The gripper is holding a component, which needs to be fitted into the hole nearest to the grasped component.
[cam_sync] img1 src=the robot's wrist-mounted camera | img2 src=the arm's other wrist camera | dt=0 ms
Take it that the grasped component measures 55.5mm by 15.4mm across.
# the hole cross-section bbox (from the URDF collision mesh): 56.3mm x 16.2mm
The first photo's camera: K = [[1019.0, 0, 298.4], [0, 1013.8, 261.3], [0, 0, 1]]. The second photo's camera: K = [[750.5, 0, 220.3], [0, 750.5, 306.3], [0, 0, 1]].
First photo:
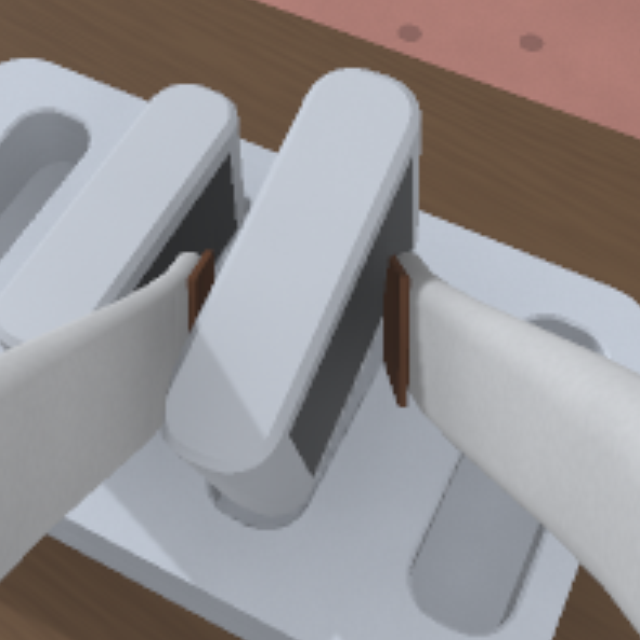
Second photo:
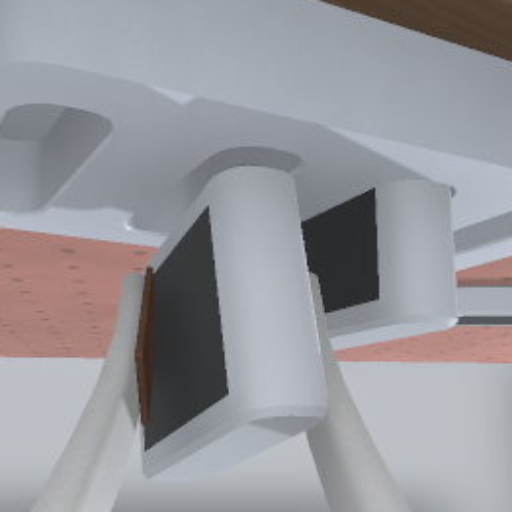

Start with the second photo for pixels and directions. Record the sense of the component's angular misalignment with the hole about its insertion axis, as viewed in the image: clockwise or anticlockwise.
anticlockwise
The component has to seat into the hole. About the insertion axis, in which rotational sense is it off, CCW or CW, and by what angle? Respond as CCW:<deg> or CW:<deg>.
CCW:3
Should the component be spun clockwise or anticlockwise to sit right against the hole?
clockwise
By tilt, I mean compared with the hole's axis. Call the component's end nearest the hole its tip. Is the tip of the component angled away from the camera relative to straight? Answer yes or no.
yes
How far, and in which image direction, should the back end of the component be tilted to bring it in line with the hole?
5° to the left
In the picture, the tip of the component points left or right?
left
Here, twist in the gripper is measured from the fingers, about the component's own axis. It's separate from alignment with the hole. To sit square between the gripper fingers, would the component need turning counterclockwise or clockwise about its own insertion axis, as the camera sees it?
Counterclockwise
